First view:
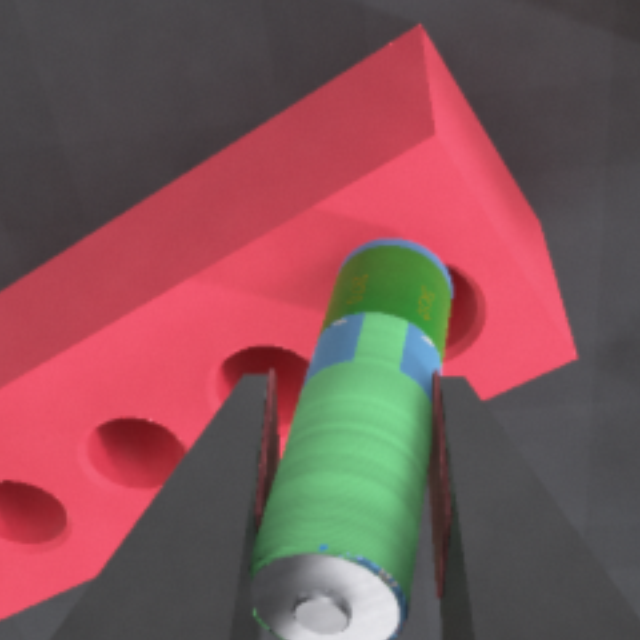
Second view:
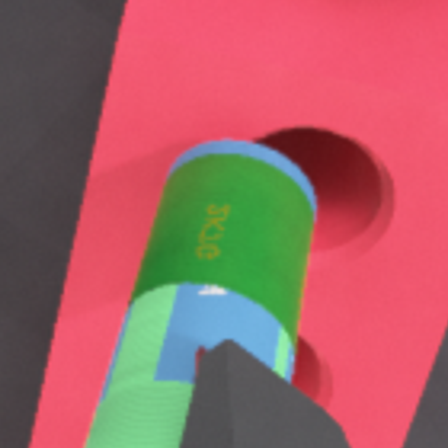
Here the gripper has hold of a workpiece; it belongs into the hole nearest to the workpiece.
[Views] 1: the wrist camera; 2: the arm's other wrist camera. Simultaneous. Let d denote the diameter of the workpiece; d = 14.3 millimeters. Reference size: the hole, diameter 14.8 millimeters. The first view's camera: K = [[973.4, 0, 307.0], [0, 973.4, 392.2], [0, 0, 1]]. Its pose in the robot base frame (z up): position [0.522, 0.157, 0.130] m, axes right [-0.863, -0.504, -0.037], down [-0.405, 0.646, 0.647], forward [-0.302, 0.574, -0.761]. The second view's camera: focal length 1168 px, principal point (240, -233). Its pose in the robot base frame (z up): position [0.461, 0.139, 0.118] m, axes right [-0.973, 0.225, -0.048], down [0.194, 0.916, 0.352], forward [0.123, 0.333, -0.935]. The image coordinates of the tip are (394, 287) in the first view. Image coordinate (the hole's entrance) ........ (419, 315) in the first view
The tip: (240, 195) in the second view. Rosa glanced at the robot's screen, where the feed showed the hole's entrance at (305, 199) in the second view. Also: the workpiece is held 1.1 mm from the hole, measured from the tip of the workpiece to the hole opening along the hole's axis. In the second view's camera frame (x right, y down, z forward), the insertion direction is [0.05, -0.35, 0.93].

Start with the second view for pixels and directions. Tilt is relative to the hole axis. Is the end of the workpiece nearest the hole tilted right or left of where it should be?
right
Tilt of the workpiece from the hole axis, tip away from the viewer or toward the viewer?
toward
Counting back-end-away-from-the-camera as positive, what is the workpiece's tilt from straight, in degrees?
5.3 degrees
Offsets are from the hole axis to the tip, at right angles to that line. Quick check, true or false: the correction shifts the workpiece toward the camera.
False
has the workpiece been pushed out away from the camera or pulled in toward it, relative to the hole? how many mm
pulled in toward the camera, 1.1 mm
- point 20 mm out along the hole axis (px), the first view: (428, 420)
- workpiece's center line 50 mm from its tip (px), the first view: (323, 605)
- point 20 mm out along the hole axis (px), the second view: (306, 376)
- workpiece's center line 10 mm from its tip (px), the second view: (221, 283)
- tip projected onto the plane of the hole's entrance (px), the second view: (241, 187)
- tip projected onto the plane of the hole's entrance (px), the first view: (393, 282)
